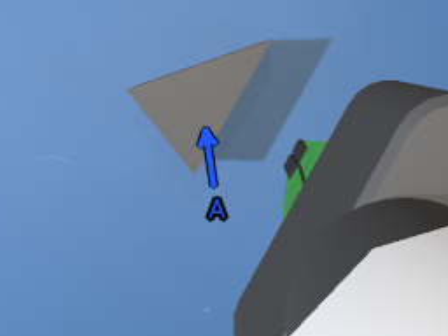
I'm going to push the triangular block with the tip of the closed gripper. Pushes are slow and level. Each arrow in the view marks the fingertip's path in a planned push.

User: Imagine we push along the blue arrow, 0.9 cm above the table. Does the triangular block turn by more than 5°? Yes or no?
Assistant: Yes
